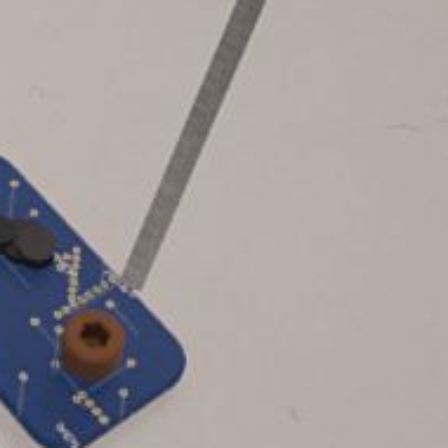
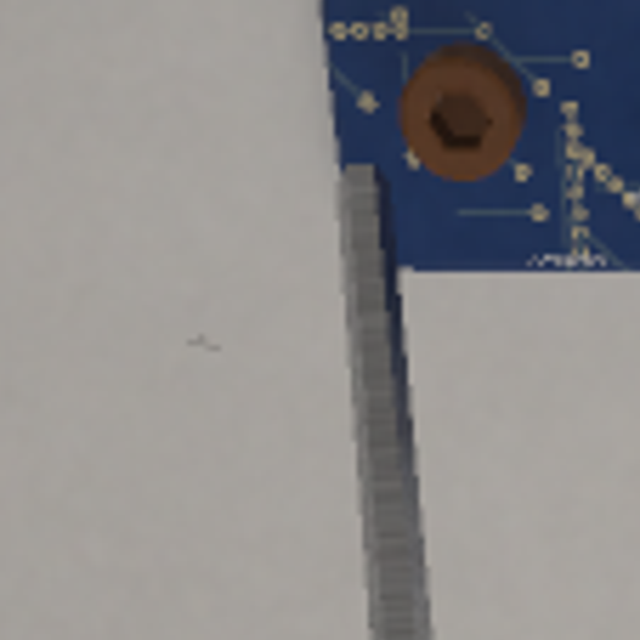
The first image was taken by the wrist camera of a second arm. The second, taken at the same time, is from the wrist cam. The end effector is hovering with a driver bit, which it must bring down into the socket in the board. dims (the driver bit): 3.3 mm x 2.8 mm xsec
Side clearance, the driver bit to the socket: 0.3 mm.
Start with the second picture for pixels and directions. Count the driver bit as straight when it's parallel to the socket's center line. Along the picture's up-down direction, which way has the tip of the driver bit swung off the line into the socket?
Upward

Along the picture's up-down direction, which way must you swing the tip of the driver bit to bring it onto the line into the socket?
Downward

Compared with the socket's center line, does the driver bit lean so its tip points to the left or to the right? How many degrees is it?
9.6° left

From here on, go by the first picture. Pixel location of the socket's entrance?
(95, 334)

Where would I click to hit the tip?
(131, 283)

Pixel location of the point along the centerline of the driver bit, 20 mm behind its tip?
(191, 141)

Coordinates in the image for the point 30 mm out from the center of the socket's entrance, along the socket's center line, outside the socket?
(131, 199)

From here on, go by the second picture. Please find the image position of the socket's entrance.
(457, 121)

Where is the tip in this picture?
(362, 181)

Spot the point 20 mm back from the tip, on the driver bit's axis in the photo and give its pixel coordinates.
(382, 411)

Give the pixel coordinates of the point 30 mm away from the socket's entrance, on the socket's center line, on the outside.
(378, 242)

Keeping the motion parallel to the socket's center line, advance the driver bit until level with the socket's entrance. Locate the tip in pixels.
(408, 118)

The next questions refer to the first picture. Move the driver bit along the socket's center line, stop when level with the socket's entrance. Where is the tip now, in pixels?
(110, 354)

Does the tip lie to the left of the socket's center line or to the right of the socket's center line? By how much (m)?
0.003 m right

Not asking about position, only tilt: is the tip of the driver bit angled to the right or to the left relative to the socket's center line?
Left

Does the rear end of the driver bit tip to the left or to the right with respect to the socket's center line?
Right
